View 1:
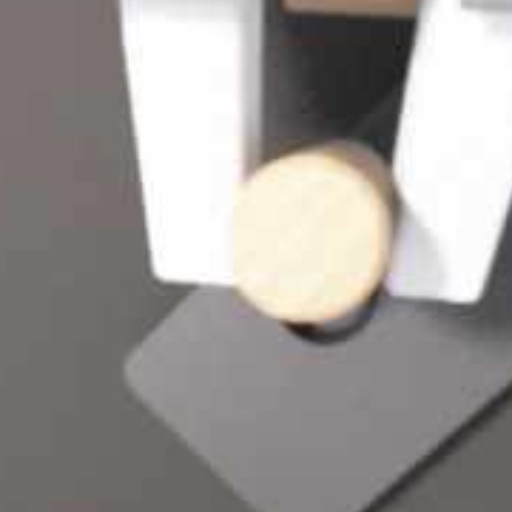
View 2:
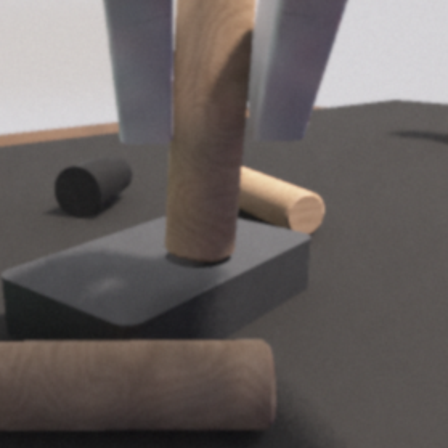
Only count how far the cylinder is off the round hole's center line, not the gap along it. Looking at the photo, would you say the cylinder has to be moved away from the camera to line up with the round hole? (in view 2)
Yes
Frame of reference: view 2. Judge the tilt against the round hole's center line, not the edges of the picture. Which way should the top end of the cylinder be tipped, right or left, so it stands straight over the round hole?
It should be tipped left.
